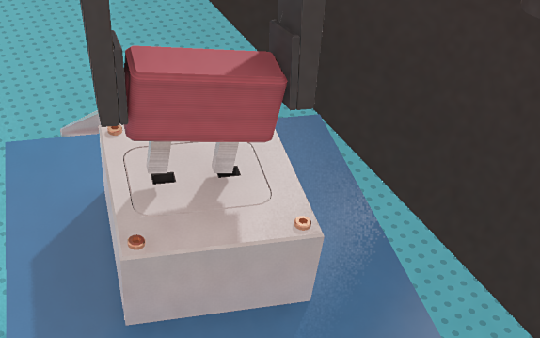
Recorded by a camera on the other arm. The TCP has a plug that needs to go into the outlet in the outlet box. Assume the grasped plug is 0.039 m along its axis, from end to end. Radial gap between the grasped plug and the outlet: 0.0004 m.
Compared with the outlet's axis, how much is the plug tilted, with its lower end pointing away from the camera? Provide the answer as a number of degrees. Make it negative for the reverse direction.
-2
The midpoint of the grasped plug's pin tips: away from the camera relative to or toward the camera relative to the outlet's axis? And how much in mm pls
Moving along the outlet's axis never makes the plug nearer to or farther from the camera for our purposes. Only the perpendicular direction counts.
Toward, 1.6 mm
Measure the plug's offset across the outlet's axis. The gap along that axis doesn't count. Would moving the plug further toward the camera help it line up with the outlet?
No
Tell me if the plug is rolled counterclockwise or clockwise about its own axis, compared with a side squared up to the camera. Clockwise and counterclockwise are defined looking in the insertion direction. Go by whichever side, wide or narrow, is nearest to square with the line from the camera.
Counterclockwise
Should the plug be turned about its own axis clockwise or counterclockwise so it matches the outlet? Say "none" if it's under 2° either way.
none
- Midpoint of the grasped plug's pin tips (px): (189, 170)
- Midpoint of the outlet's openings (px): (195, 174)
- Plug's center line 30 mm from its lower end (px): (202, 89)
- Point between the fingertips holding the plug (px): (202, 105)
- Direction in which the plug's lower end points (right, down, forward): [-0.15, 0.69, 0.70]
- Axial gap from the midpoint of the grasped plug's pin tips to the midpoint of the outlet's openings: 3.0 mm
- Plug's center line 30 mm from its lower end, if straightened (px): (190, 90)
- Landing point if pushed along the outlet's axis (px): (189, 177)
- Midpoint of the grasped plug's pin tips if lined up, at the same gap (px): (196, 167)
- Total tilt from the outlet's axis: 7°
